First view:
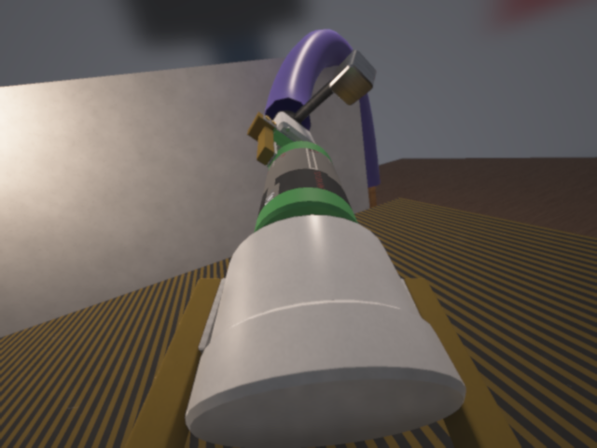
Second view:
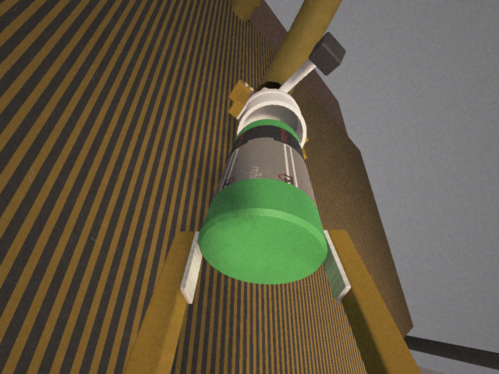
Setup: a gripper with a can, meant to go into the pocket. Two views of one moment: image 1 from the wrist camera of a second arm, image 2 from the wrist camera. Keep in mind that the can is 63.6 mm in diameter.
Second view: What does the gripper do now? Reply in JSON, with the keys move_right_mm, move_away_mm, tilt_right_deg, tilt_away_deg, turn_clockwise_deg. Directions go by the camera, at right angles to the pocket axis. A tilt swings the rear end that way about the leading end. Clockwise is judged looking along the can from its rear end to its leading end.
{"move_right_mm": 6.0, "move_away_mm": -3.0, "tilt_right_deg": 3, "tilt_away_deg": 0, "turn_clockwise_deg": 0}
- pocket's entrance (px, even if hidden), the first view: (308, 278)
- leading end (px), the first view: (307, 250)
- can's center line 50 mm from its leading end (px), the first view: (303, 205)
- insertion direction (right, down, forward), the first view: [0.06, 0.61, -0.79]
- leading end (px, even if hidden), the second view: (266, 151)
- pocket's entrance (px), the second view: (271, 137)
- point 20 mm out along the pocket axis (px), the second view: (272, 145)
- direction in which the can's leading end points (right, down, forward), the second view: [0.10, -0.62, 0.78]
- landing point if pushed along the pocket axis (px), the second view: (265, 140)
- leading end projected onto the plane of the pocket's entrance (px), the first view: (312, 286)

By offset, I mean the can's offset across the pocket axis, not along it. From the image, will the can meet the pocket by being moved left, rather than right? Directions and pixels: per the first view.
Yes

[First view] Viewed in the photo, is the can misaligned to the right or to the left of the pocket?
Right
